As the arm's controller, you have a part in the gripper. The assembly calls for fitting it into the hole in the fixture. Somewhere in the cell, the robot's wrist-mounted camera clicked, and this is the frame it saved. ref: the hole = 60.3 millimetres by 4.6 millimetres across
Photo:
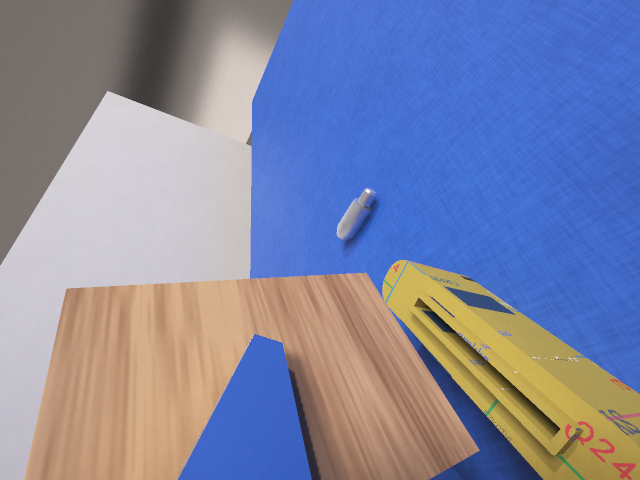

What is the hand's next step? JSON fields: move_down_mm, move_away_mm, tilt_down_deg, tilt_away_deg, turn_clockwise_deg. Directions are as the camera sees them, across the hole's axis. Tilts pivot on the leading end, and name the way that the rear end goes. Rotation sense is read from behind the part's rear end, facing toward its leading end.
{"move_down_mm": 0.7, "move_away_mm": 0.3, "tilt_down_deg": -12, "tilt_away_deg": -1, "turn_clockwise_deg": -16}
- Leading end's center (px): (409, 345)
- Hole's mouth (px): (469, 352)
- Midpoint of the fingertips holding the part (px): (254, 357)
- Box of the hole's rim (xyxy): [413, 297, 560, 440]
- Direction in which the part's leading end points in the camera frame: [0.86, 0.01, 0.51]
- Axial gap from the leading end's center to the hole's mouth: 29.4 mm
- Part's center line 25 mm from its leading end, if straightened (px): (342, 339)
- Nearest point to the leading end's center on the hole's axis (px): (409, 347)
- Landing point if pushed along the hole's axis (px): (470, 350)
